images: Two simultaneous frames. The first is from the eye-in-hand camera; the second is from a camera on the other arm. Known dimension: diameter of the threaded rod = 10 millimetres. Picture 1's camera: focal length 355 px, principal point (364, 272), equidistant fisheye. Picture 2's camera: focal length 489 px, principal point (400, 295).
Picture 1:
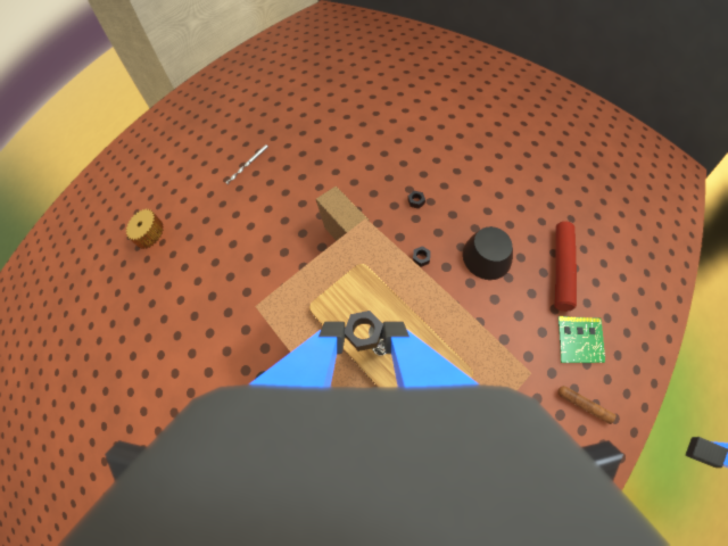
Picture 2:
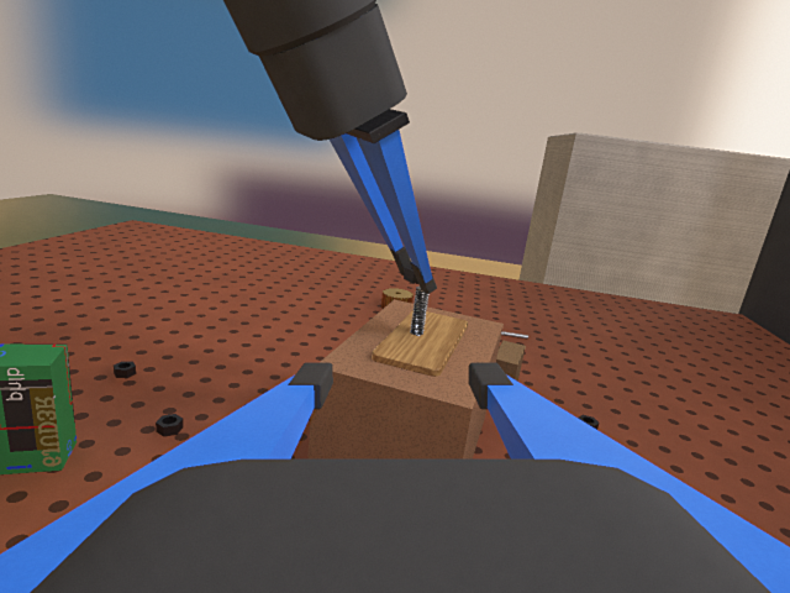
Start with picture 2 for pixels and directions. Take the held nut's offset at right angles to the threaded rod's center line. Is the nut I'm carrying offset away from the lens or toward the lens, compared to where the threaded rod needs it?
It's offset away from the lens.

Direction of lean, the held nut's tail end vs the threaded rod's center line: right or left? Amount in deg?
2.7° right
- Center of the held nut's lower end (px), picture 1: (364, 333)
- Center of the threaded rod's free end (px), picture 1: (378, 331)
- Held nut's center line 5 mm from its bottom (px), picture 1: (363, 330)
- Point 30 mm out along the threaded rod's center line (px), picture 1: (375, 310)
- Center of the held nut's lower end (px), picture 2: (415, 280)
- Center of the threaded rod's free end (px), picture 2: (422, 288)
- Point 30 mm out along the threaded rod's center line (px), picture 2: (428, 246)
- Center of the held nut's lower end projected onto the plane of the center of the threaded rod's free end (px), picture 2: (415, 285)
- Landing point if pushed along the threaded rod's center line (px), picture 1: (365, 335)

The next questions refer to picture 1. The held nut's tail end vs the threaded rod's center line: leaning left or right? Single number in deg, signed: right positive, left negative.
+2.2

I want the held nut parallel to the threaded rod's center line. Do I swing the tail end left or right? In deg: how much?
2.2° left
